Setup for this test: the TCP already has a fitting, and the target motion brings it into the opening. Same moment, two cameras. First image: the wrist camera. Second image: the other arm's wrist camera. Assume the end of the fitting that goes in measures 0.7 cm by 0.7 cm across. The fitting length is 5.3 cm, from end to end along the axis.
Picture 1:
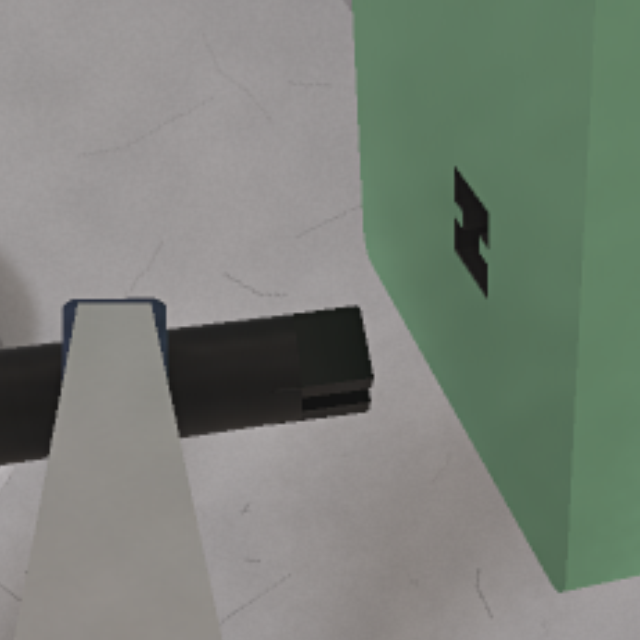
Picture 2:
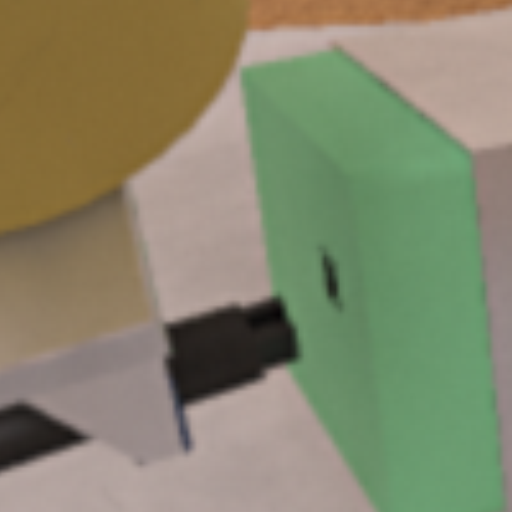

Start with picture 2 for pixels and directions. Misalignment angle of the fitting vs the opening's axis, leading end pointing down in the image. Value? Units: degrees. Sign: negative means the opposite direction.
-6

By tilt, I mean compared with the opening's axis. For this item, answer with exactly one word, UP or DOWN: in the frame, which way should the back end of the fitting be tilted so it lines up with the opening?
UP

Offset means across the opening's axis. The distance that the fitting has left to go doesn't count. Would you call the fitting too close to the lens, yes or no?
Yes

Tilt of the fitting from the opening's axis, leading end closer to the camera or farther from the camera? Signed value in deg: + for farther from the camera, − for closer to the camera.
-2

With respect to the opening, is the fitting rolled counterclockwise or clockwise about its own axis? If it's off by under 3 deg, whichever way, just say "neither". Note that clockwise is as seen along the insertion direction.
clockwise

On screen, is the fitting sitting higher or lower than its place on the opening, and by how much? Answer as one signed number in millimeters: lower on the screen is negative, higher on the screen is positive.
-6 mm

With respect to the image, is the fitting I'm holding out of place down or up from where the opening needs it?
down
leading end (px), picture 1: [365, 358]
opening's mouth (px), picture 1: [470, 232]
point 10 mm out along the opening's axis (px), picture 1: [353, 255]
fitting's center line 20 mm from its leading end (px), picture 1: [138, 389]
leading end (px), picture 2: [291, 327]
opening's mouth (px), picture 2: [330, 279]
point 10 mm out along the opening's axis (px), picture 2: [266, 292]
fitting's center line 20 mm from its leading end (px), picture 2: [159, 370]
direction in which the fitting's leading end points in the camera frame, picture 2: [0.94, -0.32, 0.12]
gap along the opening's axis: 9 mm
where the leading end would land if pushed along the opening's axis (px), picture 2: [352, 314]
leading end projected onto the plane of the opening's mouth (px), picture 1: [465, 338]

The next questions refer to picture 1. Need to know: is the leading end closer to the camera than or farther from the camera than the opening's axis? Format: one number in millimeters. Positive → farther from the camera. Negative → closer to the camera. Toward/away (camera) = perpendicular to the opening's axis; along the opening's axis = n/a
8

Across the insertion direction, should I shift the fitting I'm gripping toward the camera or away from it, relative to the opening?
I should shift it toward the camera.

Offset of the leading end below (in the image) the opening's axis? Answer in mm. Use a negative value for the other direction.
9

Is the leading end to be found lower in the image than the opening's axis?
yes
